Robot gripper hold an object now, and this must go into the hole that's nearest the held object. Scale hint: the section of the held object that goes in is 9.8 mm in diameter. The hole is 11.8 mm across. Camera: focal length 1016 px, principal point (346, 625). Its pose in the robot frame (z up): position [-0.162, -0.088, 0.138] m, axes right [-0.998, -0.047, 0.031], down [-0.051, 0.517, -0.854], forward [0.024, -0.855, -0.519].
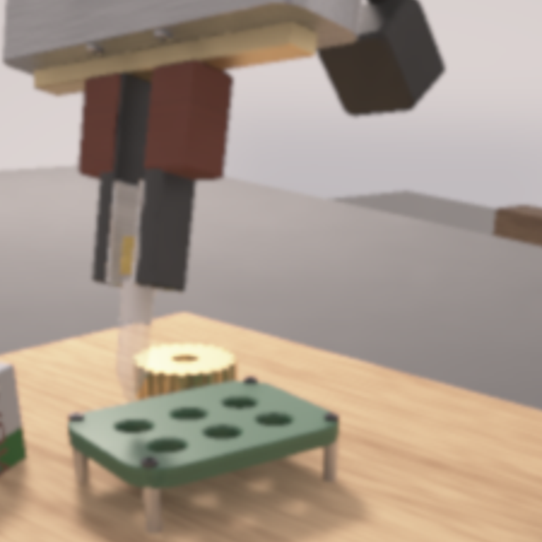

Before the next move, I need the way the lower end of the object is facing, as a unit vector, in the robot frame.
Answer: [0.10, 0.31, -0.95]
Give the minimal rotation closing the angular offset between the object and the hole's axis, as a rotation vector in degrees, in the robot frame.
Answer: [-18, 6, 0]
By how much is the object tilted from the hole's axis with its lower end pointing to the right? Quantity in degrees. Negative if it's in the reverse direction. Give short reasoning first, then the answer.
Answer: Lower end at (129, 400)
30 mm back along its center line: (137, 301)
If it were straight, that would be at (121, 303)
The difference has a component of 17.0 px to the right
At about 3.34 px/mm, that's 17.0 / 3.34 = 5.1 mm
Its top leans asin(5.1 / 30) = 10° that way, so its lower end points to the left
Final answer: -10
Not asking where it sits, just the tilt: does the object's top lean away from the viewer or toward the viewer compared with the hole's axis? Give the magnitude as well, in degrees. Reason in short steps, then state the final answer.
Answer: If it were straight, the object would be seen about 71° from end-on
It's seen about 87° from end-on
Its top leans 87 - 71 = 16° away from the viewer, so its lower end points toward the viewer
Final answer: away, 16 deg
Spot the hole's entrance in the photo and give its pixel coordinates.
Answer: (134, 426)
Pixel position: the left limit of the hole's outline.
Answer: (115, 426)
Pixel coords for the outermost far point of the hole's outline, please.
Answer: (133, 419)
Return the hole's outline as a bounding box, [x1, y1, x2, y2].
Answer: [115, 419, 152, 432]
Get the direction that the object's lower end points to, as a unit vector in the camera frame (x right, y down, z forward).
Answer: [-0.14, 0.96, 0.23]
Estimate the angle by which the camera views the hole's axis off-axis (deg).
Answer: 70 deg
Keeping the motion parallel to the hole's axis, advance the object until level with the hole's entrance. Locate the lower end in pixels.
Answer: (131, 426)
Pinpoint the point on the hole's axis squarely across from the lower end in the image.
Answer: (131, 399)
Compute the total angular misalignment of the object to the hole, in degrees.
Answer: 19 deg
